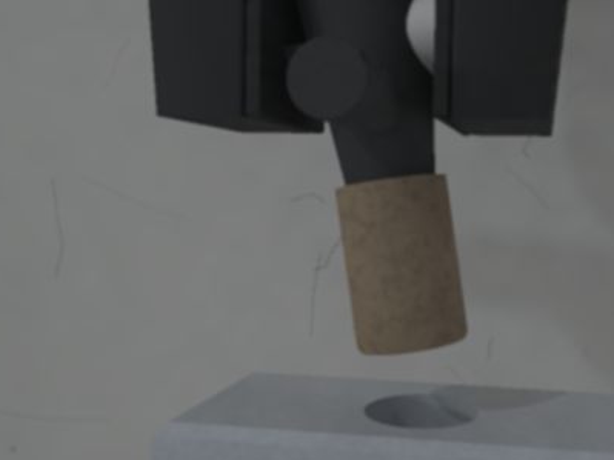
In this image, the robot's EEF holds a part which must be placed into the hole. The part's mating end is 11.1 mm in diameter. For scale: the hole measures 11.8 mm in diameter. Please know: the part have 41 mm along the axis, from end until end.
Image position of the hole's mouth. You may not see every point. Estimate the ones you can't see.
x=422, y=410
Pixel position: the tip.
x=413, y=343
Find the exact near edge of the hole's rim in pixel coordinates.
x=422, y=428
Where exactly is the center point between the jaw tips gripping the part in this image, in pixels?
x=371, y=127
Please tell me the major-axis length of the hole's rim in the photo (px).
117
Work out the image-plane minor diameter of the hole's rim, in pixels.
35
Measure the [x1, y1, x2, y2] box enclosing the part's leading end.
[360, 332, 465, 355]
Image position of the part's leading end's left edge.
x=360, y=351
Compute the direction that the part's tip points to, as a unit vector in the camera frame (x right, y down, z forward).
[0.14, 0.99, -0.01]
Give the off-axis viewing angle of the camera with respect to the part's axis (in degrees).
81.1
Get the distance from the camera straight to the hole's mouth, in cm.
7.7 cm
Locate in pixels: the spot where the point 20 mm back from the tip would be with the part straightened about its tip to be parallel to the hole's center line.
x=417, y=140
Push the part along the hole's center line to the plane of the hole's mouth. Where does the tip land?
x=411, y=413
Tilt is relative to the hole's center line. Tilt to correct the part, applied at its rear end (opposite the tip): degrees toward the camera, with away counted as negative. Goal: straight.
2.5°
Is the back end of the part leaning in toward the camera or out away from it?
away
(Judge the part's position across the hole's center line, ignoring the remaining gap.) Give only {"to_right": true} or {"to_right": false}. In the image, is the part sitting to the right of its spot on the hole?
{"to_right": false}
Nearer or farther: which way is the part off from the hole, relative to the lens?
Nearer
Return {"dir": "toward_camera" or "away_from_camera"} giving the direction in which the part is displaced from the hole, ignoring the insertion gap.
{"dir": "toward_camera"}
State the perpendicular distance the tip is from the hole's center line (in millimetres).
2
